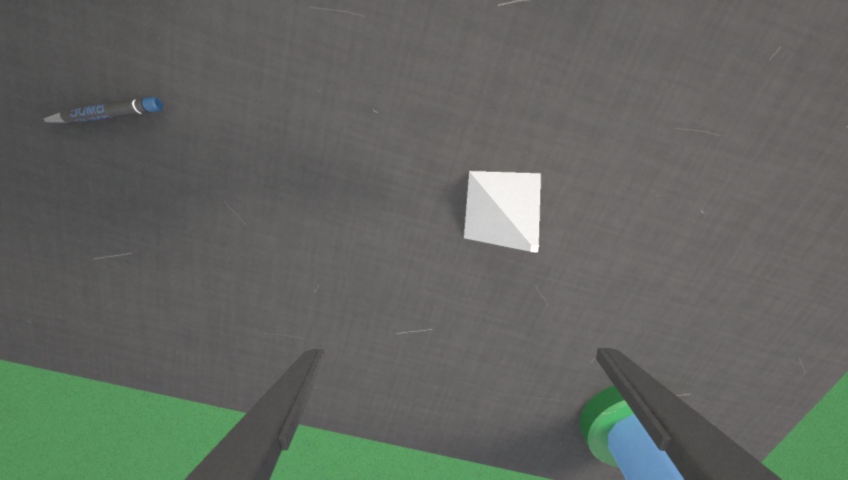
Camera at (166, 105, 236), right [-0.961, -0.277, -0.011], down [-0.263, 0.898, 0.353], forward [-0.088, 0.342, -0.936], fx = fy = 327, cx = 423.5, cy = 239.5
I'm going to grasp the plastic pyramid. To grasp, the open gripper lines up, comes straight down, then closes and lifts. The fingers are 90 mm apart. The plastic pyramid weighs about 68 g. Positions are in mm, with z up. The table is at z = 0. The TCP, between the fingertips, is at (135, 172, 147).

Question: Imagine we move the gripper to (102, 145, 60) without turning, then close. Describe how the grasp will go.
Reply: It's held firmly, and lifts cleanly.

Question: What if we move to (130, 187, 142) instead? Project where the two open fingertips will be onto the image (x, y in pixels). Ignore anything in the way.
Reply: (334, 377) and (582, 377)

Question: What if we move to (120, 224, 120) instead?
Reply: (355, 406) and (547, 406)

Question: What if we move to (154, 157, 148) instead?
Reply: (272, 302) and (563, 300)

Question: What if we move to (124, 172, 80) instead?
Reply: (383, 272) and (553, 271)
